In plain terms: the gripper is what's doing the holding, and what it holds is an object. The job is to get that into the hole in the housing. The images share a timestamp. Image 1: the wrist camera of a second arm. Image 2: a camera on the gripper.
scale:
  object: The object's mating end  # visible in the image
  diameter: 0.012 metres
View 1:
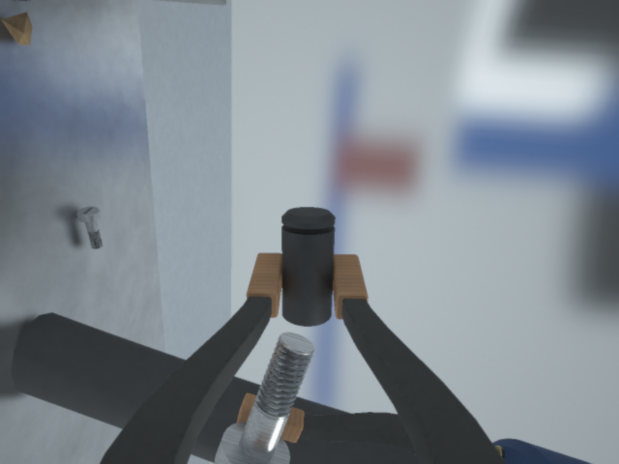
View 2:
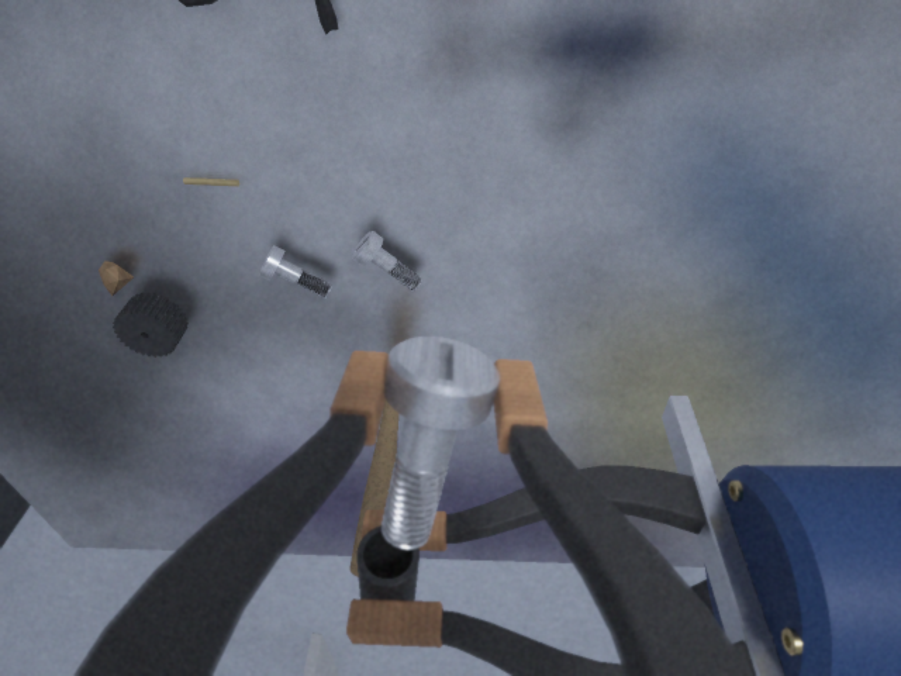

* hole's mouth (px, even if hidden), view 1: (306, 314)
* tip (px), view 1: (297, 341)
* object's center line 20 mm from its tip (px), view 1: (275, 398)
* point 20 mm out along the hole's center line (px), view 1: (305, 369)
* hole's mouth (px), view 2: (388, 553)
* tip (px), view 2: (405, 530)
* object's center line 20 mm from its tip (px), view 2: (421, 465)
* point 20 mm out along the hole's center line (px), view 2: (388, 514)
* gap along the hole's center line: 7.3 mm
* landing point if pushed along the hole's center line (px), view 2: (404, 544)
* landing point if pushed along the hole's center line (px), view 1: (297, 320)
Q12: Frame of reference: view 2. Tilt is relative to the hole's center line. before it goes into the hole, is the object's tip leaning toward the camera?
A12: yes
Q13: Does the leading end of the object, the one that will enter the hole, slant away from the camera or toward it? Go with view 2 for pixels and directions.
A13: toward
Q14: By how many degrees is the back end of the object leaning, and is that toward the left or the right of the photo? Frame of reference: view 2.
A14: 8°, toward the right.
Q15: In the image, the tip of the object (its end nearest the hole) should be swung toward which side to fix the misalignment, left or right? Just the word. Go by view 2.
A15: right
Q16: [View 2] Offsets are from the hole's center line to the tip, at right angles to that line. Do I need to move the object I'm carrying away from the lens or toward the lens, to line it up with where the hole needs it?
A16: I need to move it toward the lens.
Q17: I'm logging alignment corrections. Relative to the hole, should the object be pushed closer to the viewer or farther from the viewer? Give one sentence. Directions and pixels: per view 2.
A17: It should be pushed closer to the viewer.
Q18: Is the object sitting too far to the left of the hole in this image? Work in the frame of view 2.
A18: No
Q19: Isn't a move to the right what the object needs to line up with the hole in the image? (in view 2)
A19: No
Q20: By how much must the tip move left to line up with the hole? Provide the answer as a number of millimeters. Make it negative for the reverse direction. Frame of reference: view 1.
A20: -2.7
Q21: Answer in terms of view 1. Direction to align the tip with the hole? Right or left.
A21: right
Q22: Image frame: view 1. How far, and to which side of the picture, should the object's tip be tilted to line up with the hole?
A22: 19° to the left
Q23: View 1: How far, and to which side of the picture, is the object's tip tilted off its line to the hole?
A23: 19° to the right
